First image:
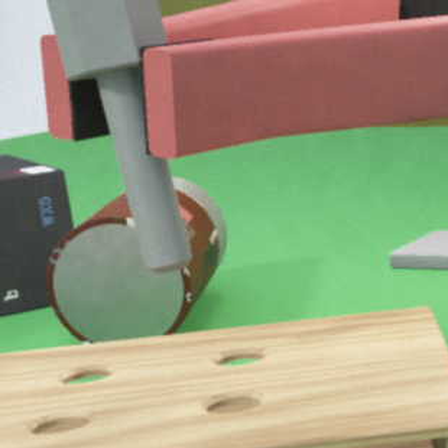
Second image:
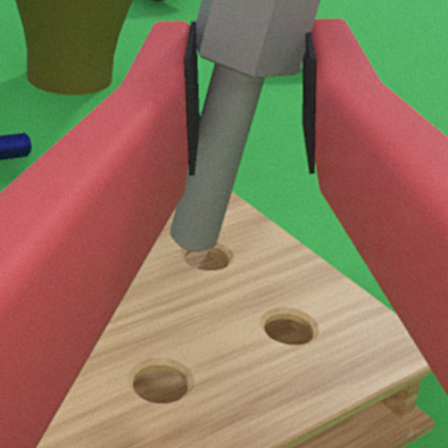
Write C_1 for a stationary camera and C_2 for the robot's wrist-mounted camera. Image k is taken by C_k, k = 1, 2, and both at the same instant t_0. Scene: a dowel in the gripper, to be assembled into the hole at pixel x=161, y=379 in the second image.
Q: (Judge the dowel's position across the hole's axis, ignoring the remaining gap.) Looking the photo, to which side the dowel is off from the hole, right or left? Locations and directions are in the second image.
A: Right
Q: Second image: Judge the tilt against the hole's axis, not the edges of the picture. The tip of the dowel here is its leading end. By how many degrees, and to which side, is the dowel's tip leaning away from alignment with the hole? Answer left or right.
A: 8 degrees, left
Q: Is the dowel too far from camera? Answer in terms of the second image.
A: Yes
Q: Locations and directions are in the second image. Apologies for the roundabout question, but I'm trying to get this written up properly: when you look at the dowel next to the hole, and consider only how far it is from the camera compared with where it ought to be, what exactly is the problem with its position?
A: It's too far from the camera
